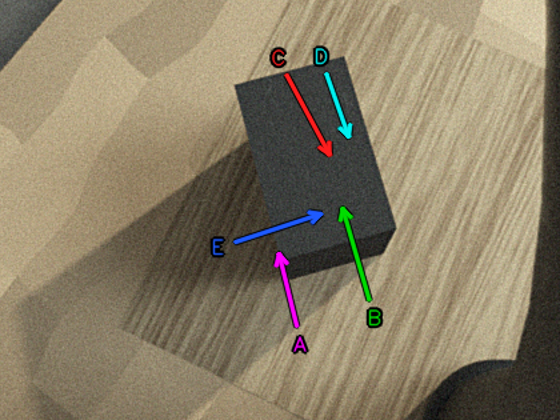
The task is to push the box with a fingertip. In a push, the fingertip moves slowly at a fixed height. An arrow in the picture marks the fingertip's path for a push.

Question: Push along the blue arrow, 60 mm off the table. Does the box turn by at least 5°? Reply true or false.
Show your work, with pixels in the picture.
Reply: The push goes from (235, 242) to (320, 213).
In the picture, it goes mostly right.
The center of mass is at (315, 176). Projected to the push's height, it's at (314, 168).
The push's line passes below the center of mass.
Pushing right, below the center of mass, turns it counterclockwise.
Answer: true
